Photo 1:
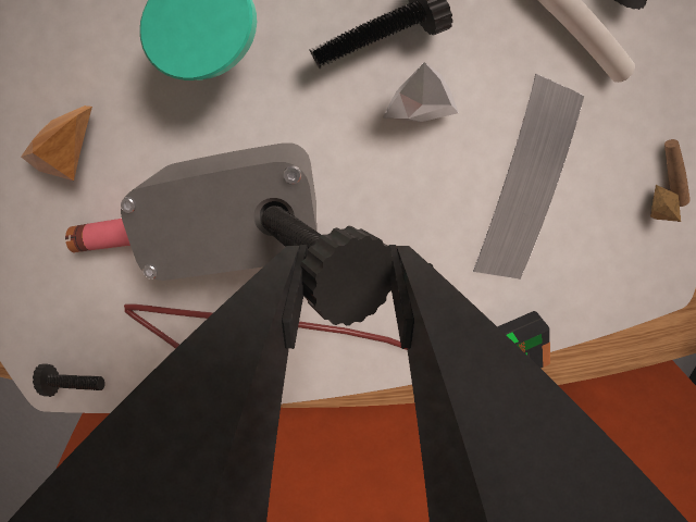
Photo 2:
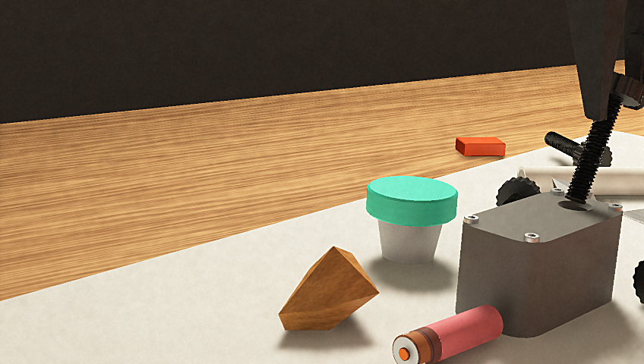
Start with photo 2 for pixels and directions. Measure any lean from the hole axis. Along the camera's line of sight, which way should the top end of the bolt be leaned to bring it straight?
Toward the camera

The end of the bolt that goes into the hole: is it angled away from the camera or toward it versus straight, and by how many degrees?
Toward the camera, 22.7°

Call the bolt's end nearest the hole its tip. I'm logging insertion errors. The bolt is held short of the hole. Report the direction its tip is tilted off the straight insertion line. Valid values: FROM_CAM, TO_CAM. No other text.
TO_CAM

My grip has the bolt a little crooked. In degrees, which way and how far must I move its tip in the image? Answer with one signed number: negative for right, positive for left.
-13.2°

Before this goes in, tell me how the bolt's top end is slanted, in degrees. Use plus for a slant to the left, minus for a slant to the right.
-13.2°
